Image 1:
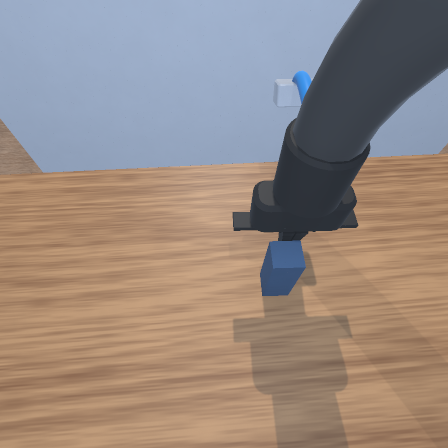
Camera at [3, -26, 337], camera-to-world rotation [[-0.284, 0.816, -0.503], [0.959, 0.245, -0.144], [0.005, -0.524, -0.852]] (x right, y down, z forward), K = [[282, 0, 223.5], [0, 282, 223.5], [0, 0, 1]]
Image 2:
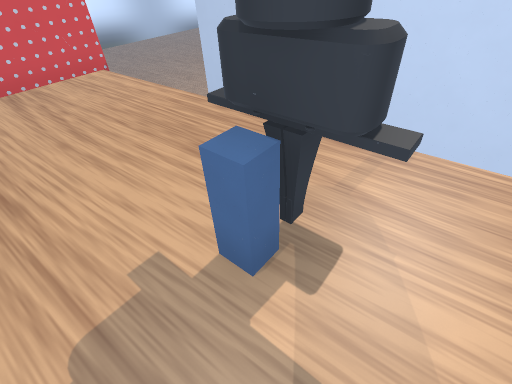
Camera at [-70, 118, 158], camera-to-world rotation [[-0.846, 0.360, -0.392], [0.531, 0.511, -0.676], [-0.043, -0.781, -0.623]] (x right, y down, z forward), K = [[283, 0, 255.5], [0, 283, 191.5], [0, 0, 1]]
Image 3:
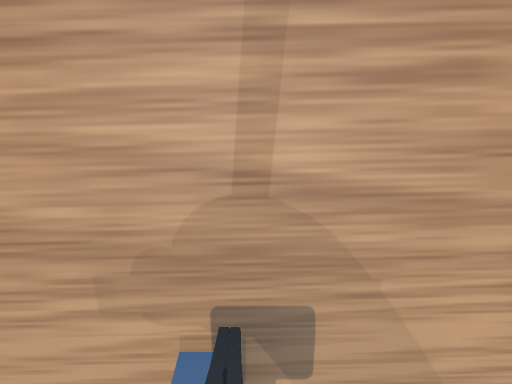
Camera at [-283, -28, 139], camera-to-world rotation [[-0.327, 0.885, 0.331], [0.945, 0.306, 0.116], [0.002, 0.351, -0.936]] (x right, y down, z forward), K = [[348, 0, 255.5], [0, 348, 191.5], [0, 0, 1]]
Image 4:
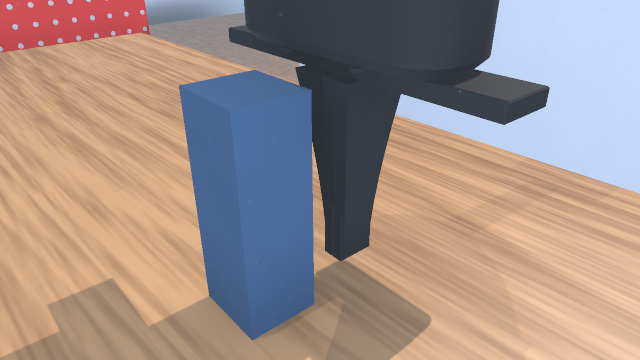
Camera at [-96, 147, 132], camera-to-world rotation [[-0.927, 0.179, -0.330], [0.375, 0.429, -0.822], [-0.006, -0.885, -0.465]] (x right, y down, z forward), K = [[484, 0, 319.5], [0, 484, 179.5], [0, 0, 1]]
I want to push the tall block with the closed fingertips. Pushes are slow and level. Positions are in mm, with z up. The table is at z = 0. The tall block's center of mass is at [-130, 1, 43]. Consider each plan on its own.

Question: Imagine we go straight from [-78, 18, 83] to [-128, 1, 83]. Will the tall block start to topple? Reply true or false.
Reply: true

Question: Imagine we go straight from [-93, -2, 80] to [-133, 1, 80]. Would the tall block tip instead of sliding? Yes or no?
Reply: Yes
